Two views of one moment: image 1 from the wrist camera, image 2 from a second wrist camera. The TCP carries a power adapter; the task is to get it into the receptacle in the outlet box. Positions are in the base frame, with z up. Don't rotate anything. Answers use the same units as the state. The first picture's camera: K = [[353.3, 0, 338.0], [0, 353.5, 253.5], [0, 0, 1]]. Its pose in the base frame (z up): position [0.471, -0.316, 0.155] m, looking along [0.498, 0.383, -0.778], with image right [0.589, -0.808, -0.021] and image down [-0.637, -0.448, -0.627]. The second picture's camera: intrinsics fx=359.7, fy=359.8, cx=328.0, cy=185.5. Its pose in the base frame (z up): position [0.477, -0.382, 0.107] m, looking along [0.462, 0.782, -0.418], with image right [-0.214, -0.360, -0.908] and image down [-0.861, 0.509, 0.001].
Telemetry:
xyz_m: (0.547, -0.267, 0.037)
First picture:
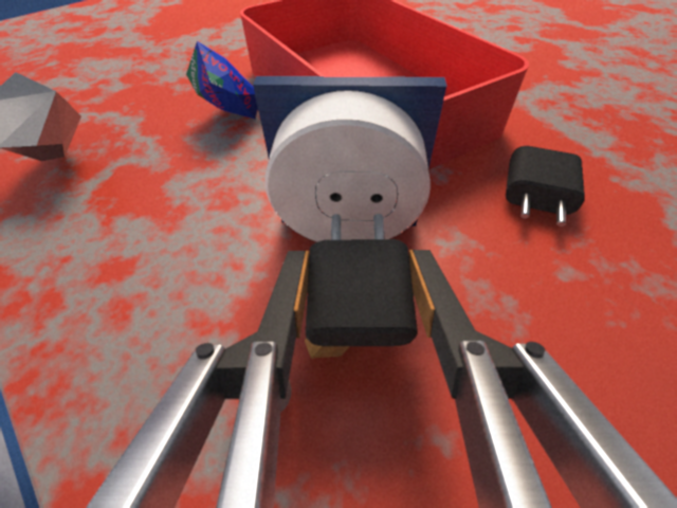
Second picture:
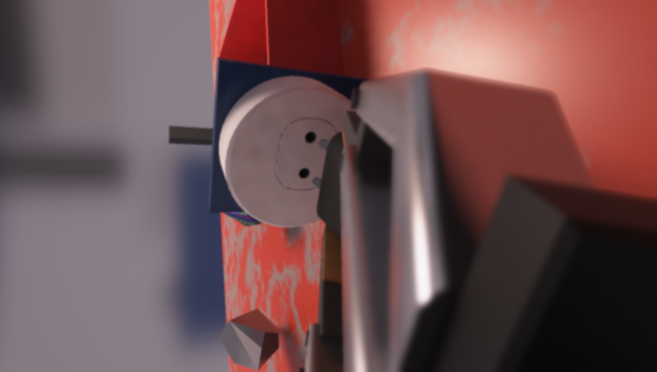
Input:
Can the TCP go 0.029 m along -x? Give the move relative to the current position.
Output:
(-0.029, 0.000, 0.000)
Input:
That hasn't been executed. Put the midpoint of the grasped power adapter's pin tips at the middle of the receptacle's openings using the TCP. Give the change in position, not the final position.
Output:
(0.008, 0.006, 0.002)
